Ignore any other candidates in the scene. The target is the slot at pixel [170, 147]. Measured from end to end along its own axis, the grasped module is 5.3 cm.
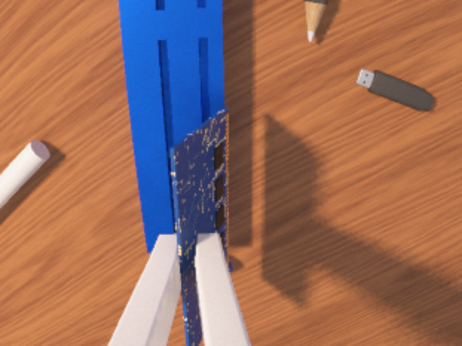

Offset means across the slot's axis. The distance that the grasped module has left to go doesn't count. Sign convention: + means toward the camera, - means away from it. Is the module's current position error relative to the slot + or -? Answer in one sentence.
The error is -.
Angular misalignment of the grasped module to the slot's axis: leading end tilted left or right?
Right
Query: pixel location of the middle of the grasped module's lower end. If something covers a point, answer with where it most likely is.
(227, 207)
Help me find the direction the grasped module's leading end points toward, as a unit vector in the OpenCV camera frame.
[0.33, -0.56, 0.76]
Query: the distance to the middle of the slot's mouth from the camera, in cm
19.3 cm
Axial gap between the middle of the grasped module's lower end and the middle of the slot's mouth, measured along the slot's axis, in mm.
6.1 mm
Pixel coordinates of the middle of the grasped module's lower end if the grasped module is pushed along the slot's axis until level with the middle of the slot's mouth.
(227, 201)
